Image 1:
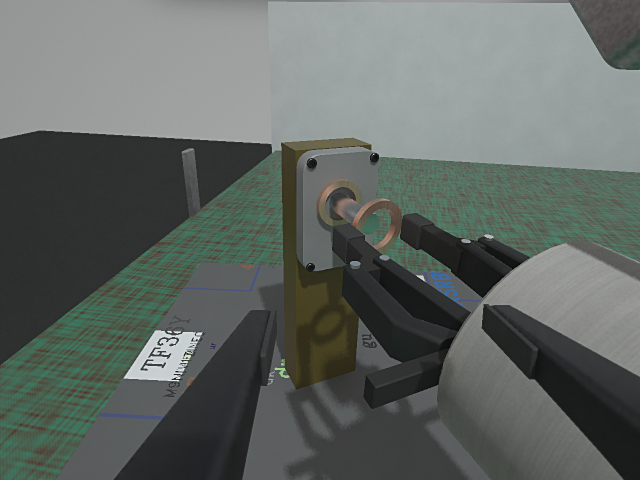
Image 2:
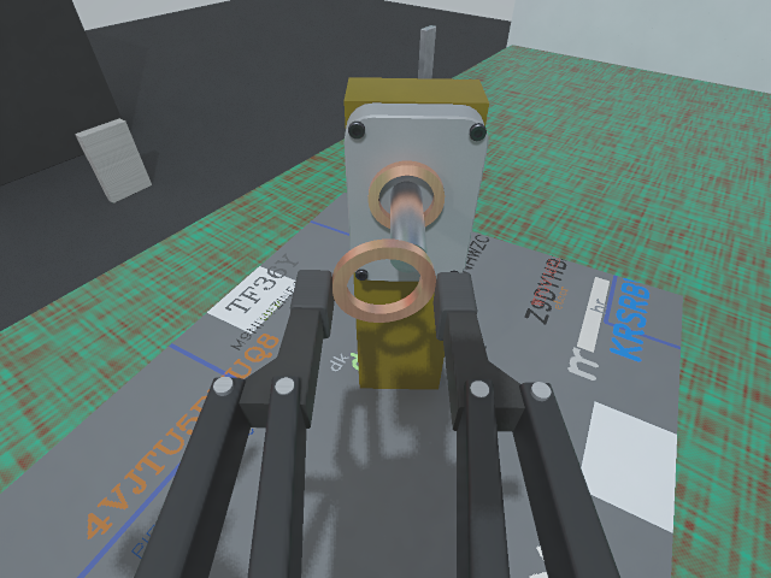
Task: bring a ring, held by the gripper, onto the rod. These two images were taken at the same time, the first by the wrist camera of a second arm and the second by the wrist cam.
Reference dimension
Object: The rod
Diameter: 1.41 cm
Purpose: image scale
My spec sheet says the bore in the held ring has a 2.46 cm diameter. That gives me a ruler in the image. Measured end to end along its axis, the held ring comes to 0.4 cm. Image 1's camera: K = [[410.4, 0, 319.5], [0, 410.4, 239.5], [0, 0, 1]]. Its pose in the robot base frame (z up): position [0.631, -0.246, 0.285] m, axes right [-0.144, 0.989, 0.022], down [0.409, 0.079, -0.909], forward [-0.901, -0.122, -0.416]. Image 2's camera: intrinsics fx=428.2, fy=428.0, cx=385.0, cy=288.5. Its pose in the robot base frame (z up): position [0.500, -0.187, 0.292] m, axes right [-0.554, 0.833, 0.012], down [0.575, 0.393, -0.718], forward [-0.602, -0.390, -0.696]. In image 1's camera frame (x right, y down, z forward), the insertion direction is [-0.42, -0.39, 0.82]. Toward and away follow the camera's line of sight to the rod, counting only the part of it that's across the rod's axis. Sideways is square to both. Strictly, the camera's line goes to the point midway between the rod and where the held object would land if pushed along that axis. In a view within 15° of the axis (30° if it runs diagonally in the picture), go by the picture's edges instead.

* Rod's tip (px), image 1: [370, 224]
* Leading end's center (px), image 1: [374, 226]
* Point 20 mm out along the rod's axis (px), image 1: [387, 236]
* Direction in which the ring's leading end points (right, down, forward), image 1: [-0.52, -0.37, 0.77]
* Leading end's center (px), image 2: [383, 279]
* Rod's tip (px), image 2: [408, 258]
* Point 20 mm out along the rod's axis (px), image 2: [410, 296]
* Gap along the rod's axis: 19.1 mm
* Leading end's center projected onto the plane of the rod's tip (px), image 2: [384, 243]
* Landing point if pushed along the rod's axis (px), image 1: [357, 215]
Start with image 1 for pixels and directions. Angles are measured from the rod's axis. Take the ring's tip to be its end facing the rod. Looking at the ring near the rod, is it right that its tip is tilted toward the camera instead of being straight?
Yes
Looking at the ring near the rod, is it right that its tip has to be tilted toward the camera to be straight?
No
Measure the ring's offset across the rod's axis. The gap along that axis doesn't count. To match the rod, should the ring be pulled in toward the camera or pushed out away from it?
Pushed out
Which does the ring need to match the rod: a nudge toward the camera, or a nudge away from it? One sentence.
It needs a nudge away from the camera.
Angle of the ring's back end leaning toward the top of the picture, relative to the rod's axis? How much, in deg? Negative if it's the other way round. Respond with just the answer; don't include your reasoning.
4
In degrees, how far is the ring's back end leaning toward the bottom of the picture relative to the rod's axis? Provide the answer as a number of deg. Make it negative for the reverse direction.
-4
